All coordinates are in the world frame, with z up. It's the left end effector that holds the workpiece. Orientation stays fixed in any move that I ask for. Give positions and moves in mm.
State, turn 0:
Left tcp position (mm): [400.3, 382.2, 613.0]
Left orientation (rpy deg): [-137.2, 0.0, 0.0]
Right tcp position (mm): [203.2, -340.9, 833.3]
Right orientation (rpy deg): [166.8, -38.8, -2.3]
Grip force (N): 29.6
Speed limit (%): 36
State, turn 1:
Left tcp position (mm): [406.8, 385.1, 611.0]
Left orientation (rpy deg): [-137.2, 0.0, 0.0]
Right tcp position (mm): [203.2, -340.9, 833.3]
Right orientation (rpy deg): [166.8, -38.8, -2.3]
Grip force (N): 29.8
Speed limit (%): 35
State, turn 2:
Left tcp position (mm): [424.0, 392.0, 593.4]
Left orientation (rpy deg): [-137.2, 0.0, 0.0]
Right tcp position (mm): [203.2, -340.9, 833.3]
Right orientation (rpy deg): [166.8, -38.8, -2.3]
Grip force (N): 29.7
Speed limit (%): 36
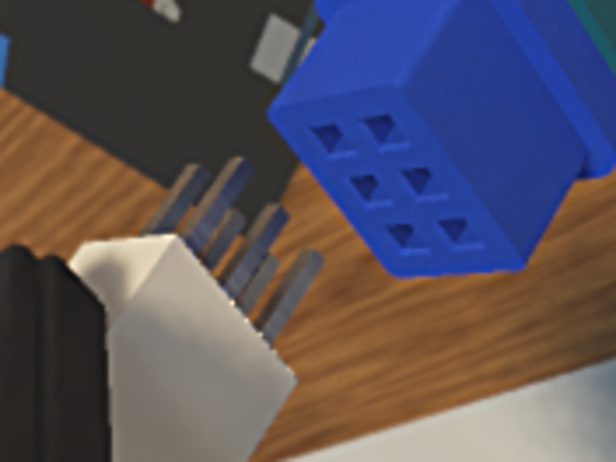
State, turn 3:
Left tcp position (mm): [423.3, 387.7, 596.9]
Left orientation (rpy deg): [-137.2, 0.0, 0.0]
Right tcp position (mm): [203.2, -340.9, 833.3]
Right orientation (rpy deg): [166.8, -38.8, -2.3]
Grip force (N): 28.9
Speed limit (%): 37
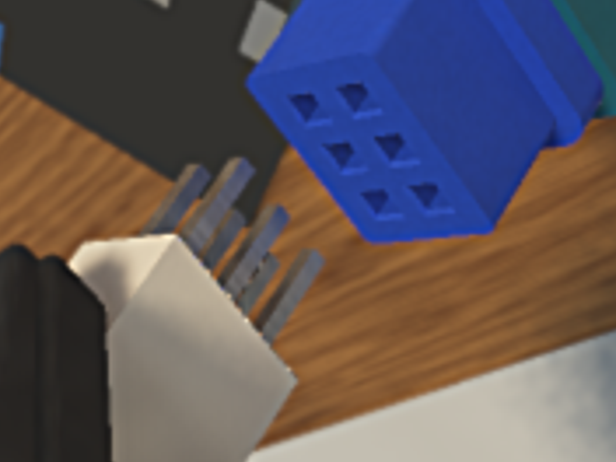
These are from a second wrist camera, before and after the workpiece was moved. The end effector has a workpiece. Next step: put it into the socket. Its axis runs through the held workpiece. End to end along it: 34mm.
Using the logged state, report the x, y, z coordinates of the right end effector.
[203.2, -340.9, 833.3]
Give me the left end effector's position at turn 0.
[400.3, 382.2, 613.0]
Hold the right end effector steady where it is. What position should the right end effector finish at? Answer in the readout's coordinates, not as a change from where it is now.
[203.2, -340.9, 833.3]
